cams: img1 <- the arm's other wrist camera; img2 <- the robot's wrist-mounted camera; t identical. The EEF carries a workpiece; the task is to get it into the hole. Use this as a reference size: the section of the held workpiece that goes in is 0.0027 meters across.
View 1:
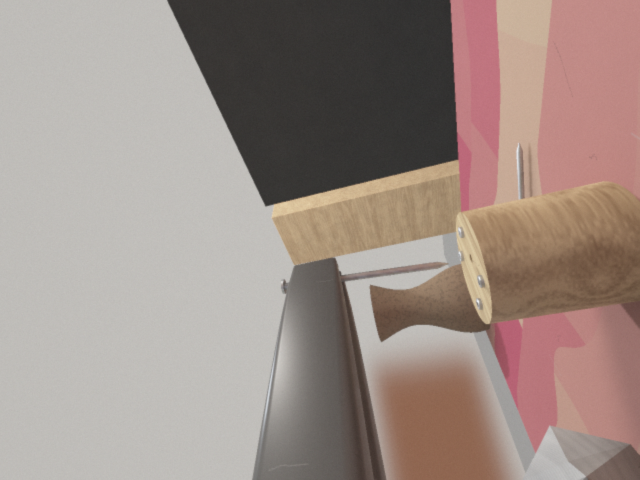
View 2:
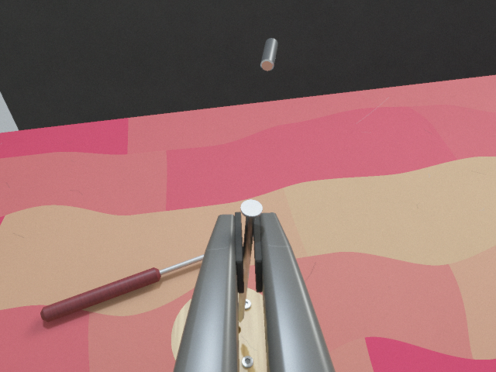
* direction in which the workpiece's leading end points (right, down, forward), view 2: [-0.06, 0.69, 0.72]
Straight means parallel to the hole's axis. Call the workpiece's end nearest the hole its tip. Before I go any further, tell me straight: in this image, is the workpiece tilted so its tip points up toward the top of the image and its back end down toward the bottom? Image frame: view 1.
No
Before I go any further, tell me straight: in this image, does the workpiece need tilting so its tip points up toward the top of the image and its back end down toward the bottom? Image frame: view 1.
Yes
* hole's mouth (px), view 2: (235, 329)
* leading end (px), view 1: (448, 263)
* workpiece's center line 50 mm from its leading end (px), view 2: (248, 241)
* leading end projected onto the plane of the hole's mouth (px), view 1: (472, 259)
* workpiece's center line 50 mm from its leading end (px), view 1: (320, 281)
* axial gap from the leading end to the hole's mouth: 8.7 mm
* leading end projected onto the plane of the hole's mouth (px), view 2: (240, 333)
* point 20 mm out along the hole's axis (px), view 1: (418, 269)
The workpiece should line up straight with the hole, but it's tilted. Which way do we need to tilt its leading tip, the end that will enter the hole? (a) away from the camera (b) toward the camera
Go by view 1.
b
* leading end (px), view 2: (239, 322)
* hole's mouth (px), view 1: (470, 259)
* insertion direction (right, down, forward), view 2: [0.02, 0.69, 0.72]
